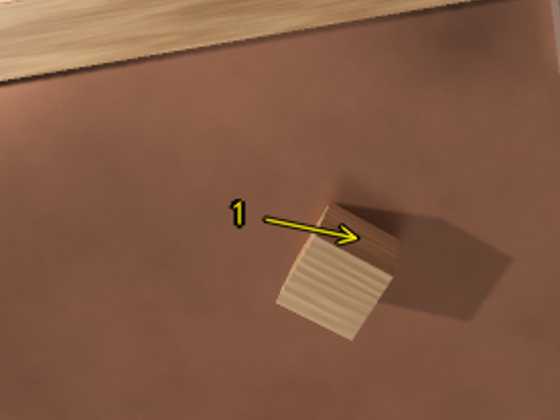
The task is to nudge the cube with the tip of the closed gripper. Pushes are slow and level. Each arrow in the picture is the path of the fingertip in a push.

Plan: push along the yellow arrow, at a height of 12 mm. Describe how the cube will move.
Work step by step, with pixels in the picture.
The push goes from (265, 219) to (356, 238).
In the picture, it goes mostly right.
The center of mass is at (340, 269). Projected to the push's height, it's at (342, 265).
The push's line passes above the center of mass.
Pushing right, above the center of mass, turns it clockwise.
Answer: It slides, and turns clockwise by about 50° (seen from above).
